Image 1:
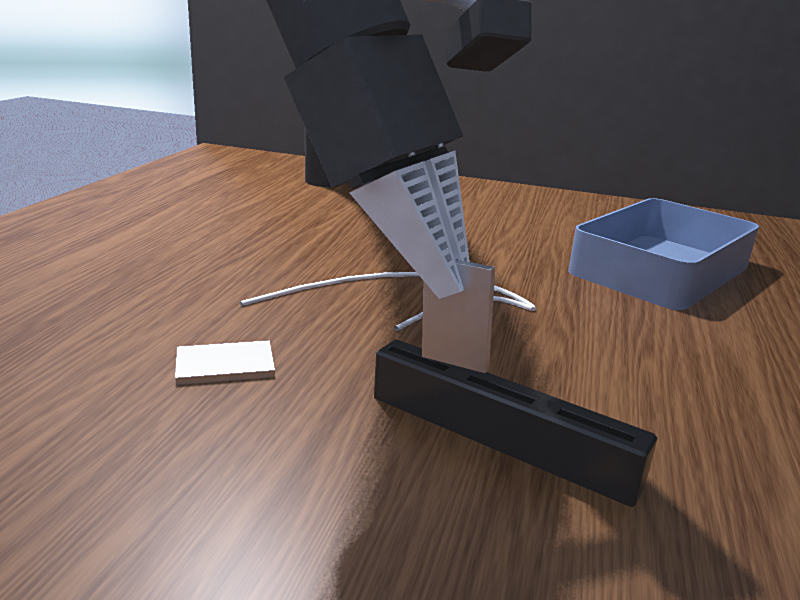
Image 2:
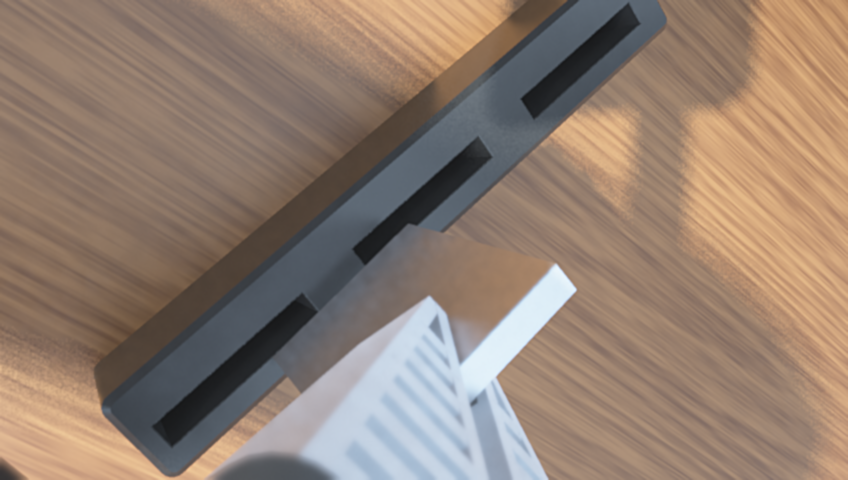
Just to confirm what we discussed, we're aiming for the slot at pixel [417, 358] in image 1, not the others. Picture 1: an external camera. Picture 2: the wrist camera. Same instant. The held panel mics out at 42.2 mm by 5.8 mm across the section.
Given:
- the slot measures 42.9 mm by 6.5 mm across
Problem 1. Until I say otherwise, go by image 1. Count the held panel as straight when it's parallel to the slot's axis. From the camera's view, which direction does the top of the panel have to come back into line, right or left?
Right
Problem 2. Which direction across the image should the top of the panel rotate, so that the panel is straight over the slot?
Right
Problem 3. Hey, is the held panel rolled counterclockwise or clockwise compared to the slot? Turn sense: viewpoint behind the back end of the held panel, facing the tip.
counterclockwise
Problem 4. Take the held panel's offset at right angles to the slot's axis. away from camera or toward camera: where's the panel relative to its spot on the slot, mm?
toward camera, 16 mm
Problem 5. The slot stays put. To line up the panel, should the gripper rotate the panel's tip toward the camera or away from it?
Rotate the tip 2° away from the camera.
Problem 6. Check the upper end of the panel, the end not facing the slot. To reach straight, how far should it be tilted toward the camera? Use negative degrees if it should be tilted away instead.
2°
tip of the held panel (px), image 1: x=454, y=363
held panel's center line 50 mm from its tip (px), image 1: x=457, y=286
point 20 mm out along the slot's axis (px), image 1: x=419, y=330
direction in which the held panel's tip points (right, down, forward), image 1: [-0.01, 0.92, 0.38]
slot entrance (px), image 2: x=239, y=367
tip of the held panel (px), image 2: x=350, y=297
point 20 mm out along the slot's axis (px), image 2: x=260, y=389
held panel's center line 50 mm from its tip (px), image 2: x=435, y=351
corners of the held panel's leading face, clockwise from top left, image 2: x=272, y=357, x=408, y=223, x=423, y=241, x=290, y=374
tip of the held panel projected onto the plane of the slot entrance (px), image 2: x=338, y=293
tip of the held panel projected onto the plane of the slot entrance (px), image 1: x=453, y=374
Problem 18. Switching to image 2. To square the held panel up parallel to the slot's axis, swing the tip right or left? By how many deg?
left, 3°
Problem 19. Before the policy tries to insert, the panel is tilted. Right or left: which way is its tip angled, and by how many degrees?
Right, 3 degrees
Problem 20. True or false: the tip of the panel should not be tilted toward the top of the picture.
True
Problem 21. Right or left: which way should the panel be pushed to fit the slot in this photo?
It should be pushed to the left.
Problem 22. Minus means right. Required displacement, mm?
23 mm
